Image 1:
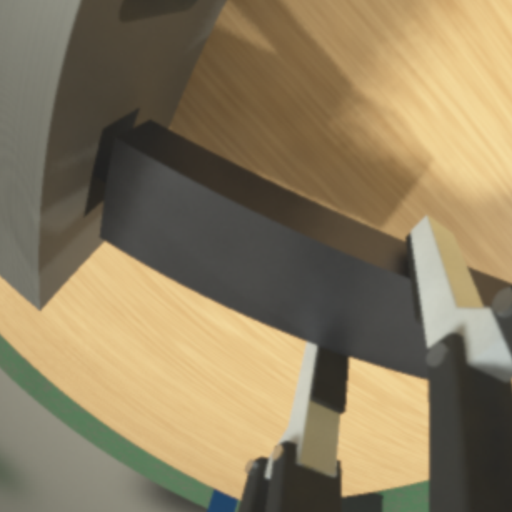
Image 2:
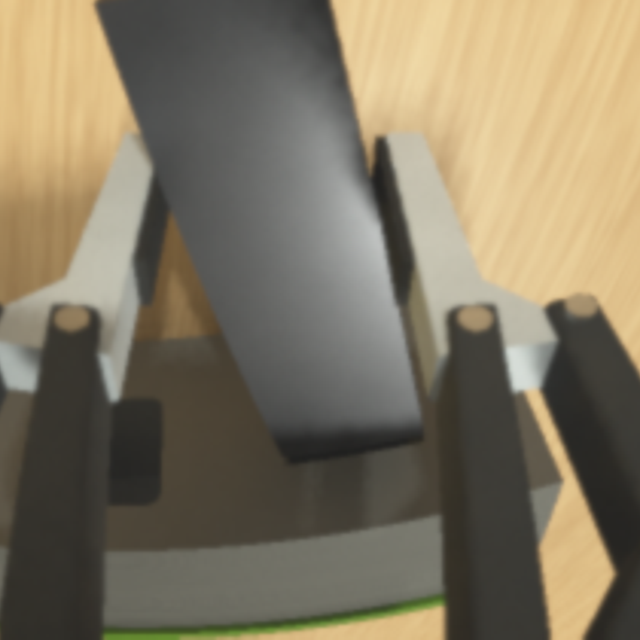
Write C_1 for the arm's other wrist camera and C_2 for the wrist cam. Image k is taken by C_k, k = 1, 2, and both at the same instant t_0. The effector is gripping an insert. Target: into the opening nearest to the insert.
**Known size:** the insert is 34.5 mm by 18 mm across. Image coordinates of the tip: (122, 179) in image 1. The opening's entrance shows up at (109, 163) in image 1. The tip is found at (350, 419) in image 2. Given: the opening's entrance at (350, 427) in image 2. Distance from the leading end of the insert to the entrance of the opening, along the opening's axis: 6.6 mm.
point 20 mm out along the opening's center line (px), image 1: (161, 200)
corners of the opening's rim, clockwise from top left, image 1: (102, 128), (140, 107), (115, 190), (83, 218)
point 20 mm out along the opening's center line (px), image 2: (346, 384)
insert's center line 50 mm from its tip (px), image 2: (309, 295)
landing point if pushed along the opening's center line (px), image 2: (351, 432)
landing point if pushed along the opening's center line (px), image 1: (105, 166)

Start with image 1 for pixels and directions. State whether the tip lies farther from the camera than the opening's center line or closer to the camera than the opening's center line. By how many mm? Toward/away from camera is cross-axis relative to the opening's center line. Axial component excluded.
closer, 1.2 mm

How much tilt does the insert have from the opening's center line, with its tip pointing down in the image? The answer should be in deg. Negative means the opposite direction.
5

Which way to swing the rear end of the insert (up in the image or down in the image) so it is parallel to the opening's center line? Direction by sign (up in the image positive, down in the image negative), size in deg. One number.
-5

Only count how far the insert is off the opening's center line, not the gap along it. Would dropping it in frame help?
No

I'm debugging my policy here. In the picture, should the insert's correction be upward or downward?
Upward

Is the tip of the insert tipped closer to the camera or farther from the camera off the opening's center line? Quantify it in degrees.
farther, 5°

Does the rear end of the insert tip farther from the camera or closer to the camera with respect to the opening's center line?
closer

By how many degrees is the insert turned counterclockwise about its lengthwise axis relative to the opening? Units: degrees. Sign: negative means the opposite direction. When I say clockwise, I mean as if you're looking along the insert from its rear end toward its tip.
-5
